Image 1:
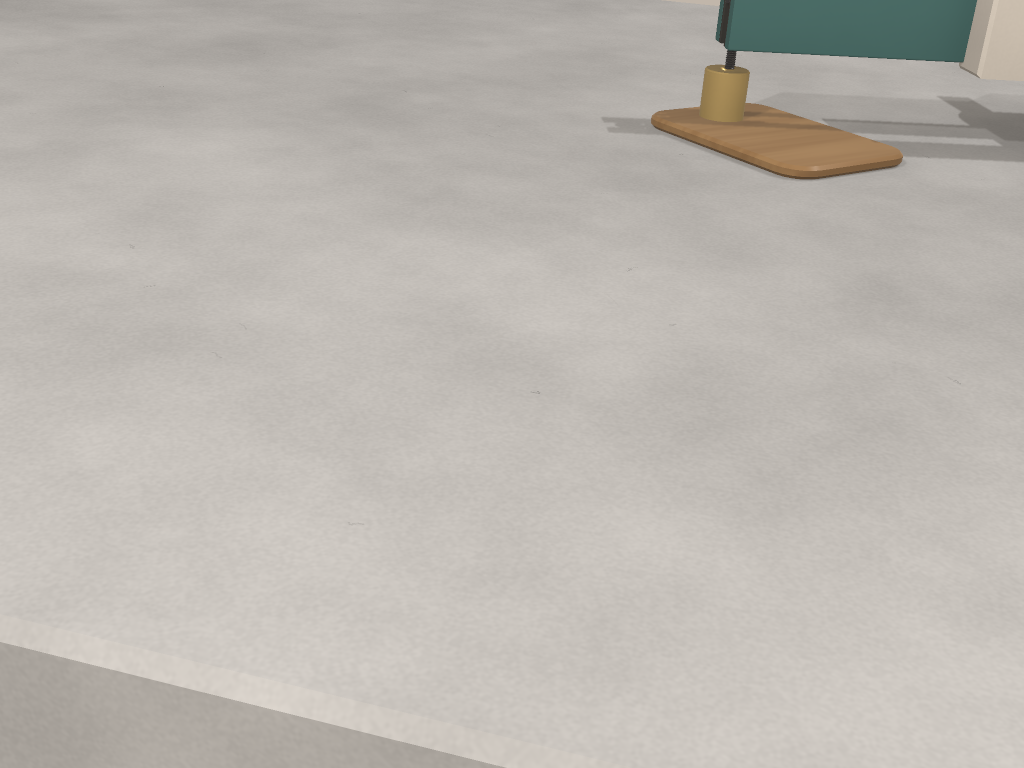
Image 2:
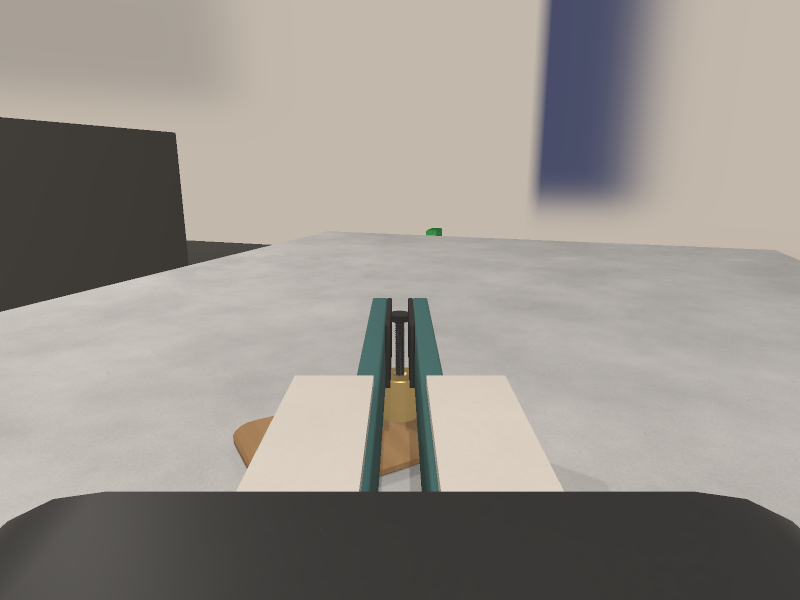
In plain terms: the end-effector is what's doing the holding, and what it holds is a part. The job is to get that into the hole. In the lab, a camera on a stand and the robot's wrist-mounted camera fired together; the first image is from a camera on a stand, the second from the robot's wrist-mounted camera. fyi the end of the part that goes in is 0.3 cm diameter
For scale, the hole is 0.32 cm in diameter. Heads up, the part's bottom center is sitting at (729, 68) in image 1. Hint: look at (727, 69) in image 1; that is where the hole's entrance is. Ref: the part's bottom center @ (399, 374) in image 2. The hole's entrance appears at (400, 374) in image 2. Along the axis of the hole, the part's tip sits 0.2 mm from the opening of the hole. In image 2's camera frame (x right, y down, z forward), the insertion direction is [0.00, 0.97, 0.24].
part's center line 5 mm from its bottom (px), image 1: (731, 50)
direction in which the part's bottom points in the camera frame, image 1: [-0.06, 0.90, 0.44]
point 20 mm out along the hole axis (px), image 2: (400, 314)
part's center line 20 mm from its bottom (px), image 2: (399, 314)
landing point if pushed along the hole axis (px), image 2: (399, 374)
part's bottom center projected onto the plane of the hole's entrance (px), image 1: (729, 69)
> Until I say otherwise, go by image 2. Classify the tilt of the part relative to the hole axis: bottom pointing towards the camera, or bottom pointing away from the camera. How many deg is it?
0.0 degrees
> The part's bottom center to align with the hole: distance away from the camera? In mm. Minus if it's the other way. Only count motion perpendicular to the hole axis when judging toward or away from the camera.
0.5
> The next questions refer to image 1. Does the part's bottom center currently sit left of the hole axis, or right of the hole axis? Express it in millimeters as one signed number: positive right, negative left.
0.5
